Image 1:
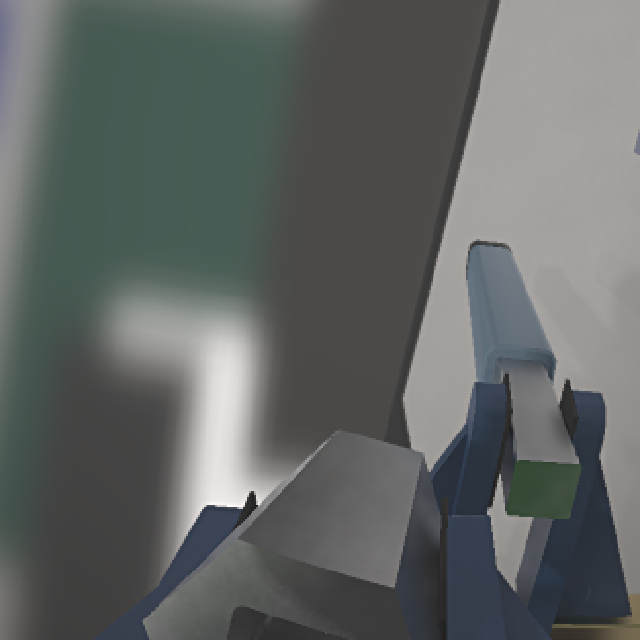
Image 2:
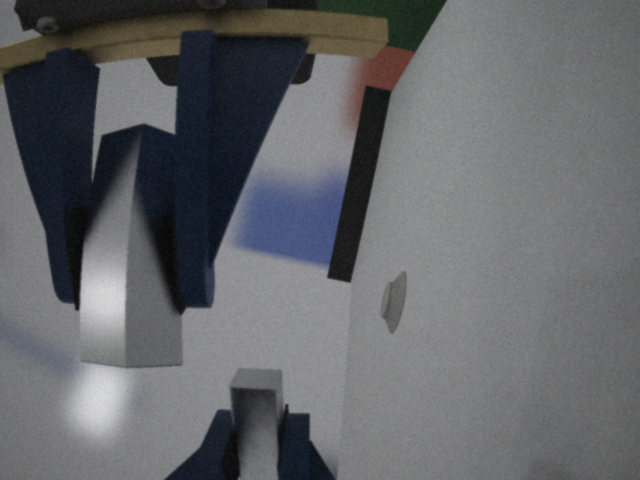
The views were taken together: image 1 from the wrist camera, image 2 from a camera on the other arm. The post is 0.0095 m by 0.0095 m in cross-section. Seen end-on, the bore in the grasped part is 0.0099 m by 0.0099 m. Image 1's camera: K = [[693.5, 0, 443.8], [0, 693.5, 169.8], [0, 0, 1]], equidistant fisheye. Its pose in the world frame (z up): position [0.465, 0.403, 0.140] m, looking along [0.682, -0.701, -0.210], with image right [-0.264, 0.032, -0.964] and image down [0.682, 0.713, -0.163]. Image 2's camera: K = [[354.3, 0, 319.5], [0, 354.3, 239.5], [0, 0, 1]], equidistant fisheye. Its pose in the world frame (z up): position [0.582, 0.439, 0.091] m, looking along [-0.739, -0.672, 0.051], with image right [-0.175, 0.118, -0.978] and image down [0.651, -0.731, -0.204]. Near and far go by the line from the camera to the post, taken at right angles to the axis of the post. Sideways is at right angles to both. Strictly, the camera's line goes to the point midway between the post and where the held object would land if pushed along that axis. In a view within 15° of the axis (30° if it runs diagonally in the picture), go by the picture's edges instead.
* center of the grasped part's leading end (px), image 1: [362, 508]
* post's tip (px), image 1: [543, 490]
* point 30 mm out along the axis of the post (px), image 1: [577, 632]
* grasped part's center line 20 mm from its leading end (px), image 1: [339, 559]
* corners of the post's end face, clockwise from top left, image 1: [515, 459], [582, 463], [569, 519], [504, 515]
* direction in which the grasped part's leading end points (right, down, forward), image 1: [0.01, 0.19, 0.98]
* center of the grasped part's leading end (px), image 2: [134, 361]
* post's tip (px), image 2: [256, 378]
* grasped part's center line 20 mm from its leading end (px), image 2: [135, 264]
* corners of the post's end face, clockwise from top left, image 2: [238, 367], [282, 369], [277, 389], [227, 386]
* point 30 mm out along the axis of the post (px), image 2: [251, 226]
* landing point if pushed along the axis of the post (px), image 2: [137, 375]
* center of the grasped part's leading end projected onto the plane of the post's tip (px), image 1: [365, 496]
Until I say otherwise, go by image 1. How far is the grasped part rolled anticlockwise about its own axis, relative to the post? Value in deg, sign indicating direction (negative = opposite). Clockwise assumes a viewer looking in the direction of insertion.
-7.8
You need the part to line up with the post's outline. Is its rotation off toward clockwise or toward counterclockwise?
It's off toward clockwise.
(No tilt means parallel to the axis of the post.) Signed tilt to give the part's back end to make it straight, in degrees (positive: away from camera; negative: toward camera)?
+16.0°
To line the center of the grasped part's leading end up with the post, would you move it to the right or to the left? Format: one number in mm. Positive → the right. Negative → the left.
25.1
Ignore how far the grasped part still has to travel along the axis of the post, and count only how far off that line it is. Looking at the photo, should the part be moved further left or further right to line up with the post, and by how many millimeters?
Further right, 25.1 mm
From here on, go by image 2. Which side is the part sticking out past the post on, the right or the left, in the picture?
left
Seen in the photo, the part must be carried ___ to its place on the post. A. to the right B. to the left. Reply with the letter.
A
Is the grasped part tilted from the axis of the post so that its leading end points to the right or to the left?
left
